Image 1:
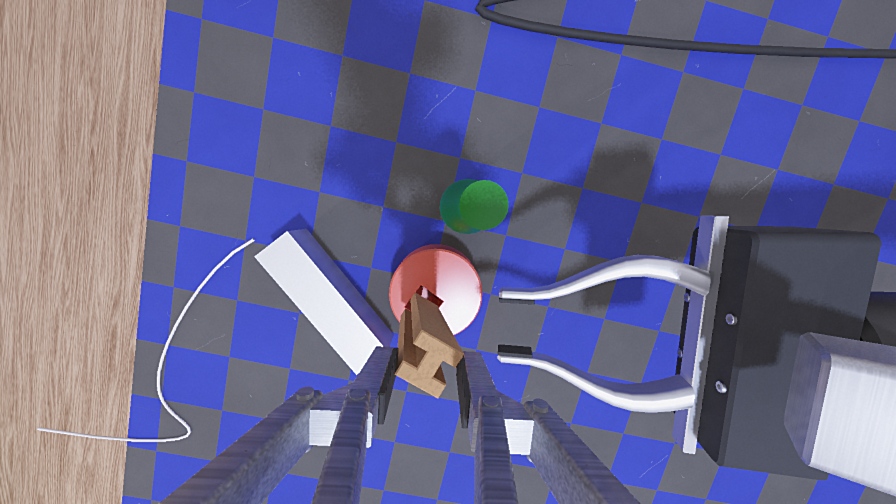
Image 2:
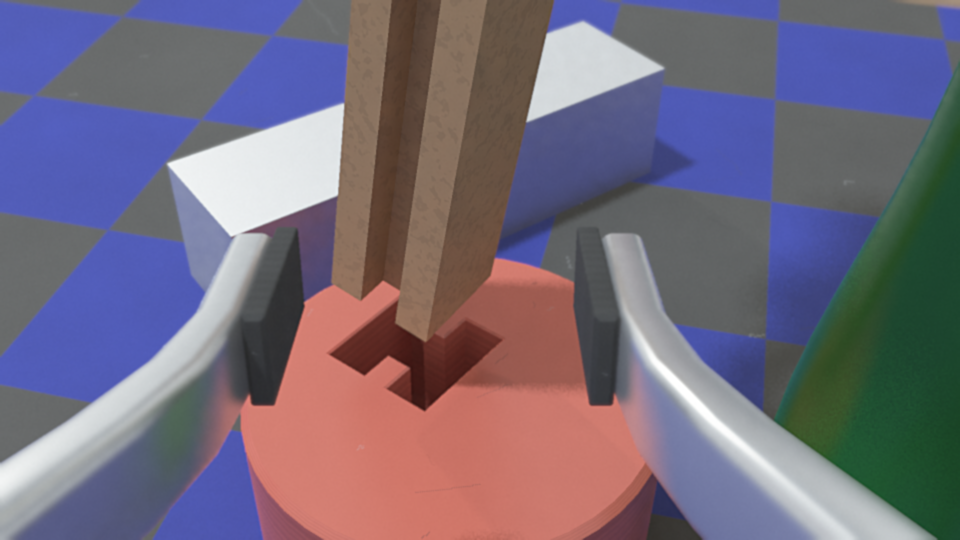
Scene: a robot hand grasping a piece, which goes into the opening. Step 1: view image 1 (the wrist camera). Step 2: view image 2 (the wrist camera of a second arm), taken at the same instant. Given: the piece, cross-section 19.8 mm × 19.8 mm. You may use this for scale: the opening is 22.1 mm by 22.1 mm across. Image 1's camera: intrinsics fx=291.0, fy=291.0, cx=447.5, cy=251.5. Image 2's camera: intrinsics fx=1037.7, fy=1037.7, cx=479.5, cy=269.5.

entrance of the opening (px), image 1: (424, 304)
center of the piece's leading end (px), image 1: (419, 310)
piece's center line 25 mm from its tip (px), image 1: (420, 318)
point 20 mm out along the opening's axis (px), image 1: (422, 313)
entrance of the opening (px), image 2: (416, 345)
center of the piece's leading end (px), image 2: (412, 281)
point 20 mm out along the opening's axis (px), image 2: (413, 259)
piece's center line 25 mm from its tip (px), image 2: (428, 173)
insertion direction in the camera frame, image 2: [-0.01, 0.77, 0.64]
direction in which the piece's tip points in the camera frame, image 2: [-0.15, 0.68, 0.71]
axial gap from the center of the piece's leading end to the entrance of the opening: 13 mm
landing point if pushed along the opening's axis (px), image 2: (414, 334)
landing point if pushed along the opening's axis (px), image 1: (420, 304)
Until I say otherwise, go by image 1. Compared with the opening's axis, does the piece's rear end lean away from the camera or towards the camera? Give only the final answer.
towards
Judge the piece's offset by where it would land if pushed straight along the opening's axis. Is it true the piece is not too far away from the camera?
No
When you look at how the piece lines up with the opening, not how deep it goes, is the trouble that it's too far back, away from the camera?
Yes
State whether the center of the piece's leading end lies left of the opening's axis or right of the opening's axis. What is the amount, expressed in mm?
3 mm left
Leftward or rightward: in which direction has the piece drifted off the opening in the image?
Leftward
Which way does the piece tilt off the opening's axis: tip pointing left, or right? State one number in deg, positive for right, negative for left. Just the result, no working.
-5
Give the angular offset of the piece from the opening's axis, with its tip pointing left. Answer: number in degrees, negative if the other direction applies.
5
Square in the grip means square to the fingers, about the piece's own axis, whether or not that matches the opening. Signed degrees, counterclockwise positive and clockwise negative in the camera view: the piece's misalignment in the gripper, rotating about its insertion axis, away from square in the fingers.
-28°
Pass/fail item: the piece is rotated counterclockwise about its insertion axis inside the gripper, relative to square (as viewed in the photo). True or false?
False
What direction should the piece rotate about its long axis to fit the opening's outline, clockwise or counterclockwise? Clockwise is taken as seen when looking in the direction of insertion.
clockwise
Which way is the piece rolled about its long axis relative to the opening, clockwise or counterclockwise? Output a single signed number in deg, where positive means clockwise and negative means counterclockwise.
-4
